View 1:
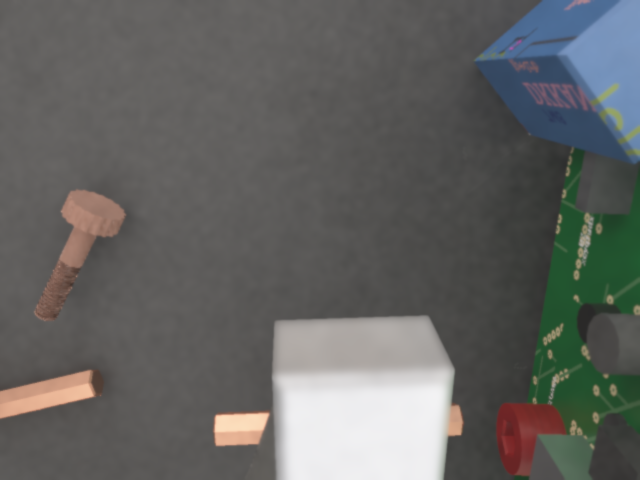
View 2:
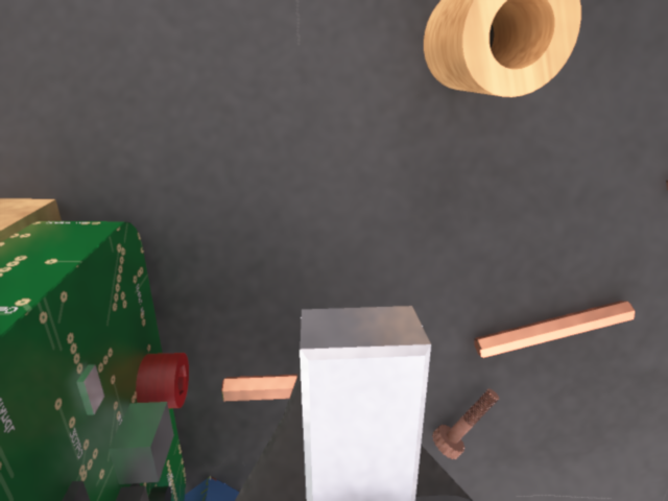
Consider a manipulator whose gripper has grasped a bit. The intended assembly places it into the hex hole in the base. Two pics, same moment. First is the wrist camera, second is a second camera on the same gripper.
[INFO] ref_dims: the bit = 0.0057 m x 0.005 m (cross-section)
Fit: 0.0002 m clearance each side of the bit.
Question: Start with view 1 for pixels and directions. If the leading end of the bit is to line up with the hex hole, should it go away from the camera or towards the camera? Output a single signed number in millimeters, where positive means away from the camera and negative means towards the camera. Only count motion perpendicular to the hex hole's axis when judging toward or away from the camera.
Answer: +2
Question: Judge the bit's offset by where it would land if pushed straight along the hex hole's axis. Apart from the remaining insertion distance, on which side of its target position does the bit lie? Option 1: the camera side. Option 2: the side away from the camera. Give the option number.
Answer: 1
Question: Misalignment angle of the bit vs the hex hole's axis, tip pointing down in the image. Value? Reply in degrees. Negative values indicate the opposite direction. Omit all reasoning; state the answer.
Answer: -3
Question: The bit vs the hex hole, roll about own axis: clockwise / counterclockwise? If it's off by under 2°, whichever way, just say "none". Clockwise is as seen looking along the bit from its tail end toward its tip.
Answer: Clockwise
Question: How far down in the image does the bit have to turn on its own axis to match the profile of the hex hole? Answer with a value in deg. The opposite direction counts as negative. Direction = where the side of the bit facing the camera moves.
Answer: -4
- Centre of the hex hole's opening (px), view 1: x=508, y=438
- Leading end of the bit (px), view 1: x=459, y=418
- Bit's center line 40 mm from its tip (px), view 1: x=232, y=428
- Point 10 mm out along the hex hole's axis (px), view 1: x=452, y=437
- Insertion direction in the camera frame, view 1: [1.00, 0.03, 0.02]
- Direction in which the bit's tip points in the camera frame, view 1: [1.00, -0.02, 0.05]
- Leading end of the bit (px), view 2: x=224, y=388
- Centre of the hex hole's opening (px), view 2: x=182, y=379
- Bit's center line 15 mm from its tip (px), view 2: x=287, y=386
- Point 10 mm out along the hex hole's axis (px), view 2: x=226, y=378
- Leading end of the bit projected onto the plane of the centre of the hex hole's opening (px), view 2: x=184, y=390
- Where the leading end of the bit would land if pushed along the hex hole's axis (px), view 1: x=510, y=419
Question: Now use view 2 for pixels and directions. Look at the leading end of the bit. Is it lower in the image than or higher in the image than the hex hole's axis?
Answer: Lower
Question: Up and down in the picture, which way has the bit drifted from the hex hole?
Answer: Down
